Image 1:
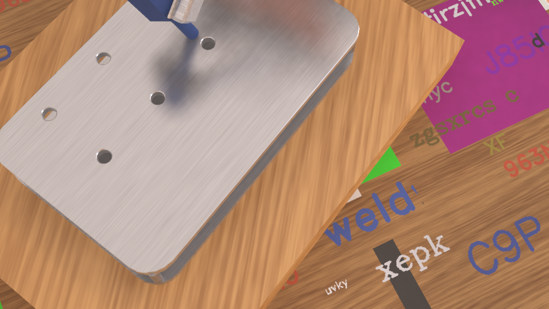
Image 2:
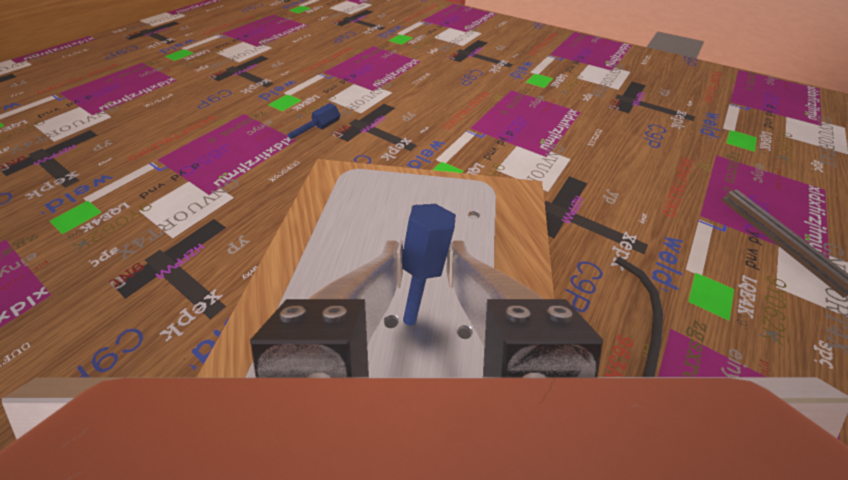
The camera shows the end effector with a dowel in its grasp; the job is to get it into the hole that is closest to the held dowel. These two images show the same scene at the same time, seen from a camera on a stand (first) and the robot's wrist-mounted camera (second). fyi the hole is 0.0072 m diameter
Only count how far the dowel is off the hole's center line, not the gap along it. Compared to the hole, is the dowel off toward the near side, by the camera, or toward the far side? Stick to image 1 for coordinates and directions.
Toward the far side, 6 mm.
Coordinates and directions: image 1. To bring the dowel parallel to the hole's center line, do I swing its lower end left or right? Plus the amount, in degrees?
17.0° left
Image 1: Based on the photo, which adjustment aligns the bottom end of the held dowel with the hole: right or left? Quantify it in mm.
7 mm right
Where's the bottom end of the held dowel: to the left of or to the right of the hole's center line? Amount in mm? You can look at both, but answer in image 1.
7 mm left
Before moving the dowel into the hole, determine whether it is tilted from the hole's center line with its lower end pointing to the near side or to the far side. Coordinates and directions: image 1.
Far side
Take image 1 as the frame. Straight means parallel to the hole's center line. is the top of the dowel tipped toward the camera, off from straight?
yes
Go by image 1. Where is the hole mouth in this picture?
(208, 43)
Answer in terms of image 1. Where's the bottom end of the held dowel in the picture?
(193, 34)
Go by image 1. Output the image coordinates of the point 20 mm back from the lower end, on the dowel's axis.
(178, 19)
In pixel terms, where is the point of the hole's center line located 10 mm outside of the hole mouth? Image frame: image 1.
(206, 33)
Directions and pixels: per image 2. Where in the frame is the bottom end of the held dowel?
(409, 321)
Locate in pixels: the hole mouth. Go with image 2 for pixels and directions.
(391, 321)
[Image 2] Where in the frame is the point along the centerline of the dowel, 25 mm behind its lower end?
(417, 285)
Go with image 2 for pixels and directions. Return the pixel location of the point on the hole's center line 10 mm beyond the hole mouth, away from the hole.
(389, 312)
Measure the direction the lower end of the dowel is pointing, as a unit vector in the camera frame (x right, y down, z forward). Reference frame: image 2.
[-0.17, 0.79, 0.59]
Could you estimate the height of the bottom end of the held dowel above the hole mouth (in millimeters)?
1
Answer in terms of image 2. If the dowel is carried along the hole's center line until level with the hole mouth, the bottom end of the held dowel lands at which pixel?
(409, 321)
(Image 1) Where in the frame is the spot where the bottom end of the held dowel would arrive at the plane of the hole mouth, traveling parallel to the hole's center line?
(193, 35)
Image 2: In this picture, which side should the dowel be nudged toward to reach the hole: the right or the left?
It should be nudged toward the left.
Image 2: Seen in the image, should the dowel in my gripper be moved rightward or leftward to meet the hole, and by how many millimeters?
Leftward, 9 mm
